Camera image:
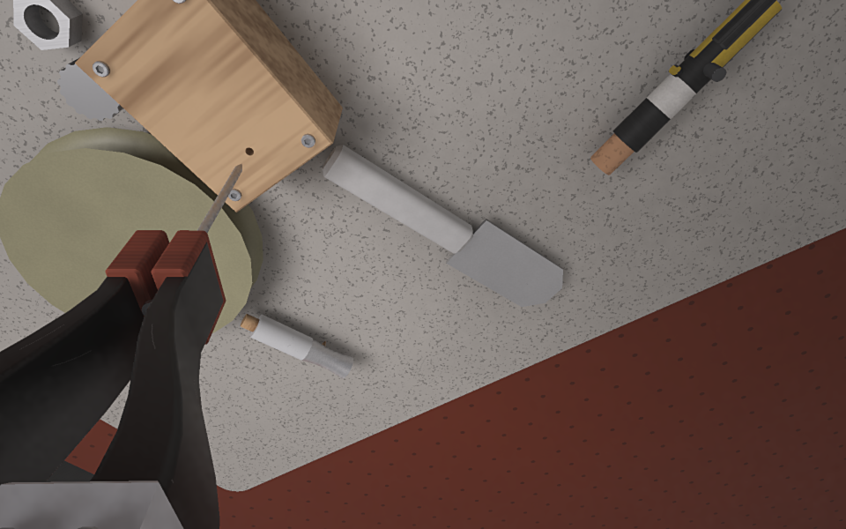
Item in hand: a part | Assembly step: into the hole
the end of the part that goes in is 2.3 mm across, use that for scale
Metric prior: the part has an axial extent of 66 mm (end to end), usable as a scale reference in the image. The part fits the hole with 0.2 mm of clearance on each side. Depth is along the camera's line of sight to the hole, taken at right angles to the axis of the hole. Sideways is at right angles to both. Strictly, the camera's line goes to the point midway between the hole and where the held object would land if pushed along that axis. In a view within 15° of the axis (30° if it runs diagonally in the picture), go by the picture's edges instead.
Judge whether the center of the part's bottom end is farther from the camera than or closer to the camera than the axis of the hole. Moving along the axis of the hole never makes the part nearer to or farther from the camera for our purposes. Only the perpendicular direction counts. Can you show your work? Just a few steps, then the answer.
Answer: Leading end at (241, 164), hole at (249, 151)
Gap along the axis ≈ 12.9 mm
Pushed straight in, it lands at (251, 146)
Its miss has a component of 5.7 px closer to the camera
Scale that way ≈ 2.71 px/mm
Offset = 5.7 / 2.71 = 2.1 mm
So: Closer

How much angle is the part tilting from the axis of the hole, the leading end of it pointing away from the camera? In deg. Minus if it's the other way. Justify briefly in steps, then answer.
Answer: Leading end at (241, 164)
30 mm back along its center line: (211, 216)
If it were straight, that would be at (211, 216)
The difference has a component of 0.0 px closer to the camera
At about 3.15 px/mm, that's 0.0 / 3.15 = 0.0 mm
Its tail end leans asin(0.0 / 30) = 0° that way
So: 0

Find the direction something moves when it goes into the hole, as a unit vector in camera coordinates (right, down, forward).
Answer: [-0.03, -0.60, 0.80]

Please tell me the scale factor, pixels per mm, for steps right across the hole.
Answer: 3.3
